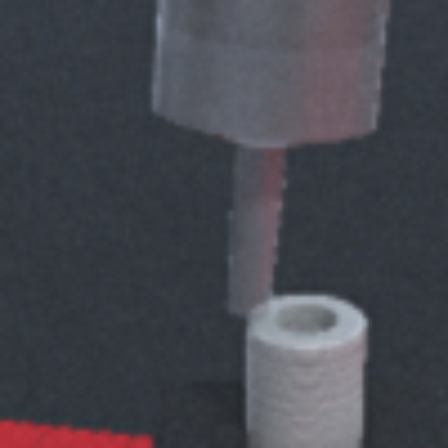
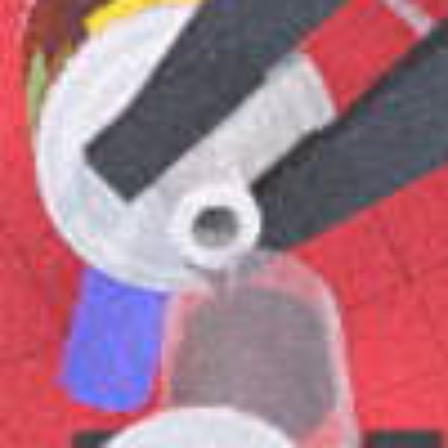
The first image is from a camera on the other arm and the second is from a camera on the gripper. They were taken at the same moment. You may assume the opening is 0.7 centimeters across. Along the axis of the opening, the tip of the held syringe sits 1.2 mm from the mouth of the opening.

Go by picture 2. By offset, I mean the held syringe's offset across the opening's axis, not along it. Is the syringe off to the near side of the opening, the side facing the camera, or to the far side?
far
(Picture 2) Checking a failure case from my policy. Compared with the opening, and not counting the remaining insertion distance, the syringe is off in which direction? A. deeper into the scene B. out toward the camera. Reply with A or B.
A
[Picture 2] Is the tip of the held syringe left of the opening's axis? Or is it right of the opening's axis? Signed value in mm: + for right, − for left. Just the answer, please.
2.5
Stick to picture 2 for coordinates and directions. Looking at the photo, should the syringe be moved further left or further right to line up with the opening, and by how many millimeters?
Further left, 2.5 mm
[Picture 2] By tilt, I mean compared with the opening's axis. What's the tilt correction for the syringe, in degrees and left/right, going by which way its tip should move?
7° left
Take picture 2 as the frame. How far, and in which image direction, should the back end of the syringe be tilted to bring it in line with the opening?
7° to the right
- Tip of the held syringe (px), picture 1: x=247, y=309
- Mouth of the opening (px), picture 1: x=305, y=318
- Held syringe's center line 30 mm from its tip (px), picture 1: x=271, y=28
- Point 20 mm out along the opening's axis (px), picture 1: x=307, y=140
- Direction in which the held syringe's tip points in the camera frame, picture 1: [-0.07, 0.96, 0.27]
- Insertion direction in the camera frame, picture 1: [0.02, 0.93, 0.37]
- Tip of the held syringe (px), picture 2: x=246, y=259
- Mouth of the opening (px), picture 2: x=216, y=228
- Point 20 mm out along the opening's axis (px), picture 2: x=238, y=289
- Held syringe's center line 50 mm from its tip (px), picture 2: x=257, y=441
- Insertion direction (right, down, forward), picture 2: [-0.13, -0.42, 0.90]
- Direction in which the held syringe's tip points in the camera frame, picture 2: [0.01, -0.42, 0.91]
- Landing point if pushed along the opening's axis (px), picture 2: x=245, y=255
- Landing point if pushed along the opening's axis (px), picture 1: x=247, y=320
